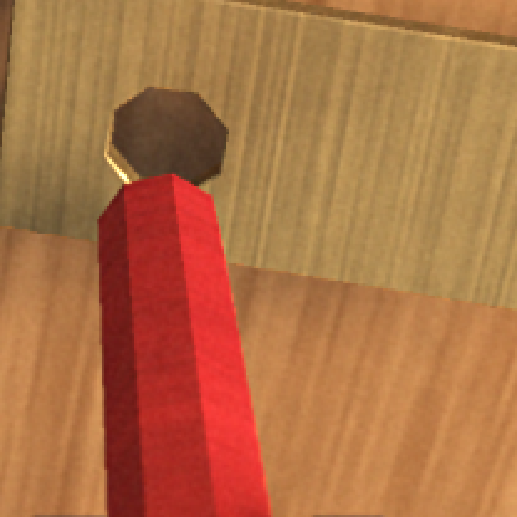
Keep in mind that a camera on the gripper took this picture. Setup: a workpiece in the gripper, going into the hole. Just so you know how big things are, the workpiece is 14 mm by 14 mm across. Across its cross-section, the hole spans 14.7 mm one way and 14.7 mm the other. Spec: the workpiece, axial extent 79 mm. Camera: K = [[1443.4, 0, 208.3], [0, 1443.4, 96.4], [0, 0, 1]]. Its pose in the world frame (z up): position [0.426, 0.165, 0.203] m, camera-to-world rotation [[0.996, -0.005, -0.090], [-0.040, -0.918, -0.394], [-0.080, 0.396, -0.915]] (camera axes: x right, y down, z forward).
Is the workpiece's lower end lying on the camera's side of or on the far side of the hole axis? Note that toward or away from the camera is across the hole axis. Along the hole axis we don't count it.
far side
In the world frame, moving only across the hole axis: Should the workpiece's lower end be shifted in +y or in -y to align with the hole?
+y
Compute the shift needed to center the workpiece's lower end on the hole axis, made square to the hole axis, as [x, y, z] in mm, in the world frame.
[-0.6, 4.5, 0.0]
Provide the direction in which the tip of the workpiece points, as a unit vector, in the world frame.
[-0.16, 0.03, -0.99]
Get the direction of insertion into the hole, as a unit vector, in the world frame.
[0.00, 0.00, -1.00]
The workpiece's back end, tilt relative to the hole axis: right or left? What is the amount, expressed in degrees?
right, 9.5°
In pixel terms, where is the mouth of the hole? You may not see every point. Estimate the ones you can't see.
(165, 143)
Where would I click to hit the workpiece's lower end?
(159, 228)
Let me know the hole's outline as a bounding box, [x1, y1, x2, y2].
[107, 88, 224, 196]
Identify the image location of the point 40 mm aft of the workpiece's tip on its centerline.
(182, 439)
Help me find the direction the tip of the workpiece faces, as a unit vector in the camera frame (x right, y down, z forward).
[-0.08, -0.42, 0.91]
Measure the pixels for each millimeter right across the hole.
7.8
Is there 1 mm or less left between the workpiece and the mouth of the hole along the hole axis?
no
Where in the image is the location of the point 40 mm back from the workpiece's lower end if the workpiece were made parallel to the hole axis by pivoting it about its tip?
(112, 431)
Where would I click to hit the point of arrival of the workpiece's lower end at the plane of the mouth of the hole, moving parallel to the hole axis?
(172, 175)
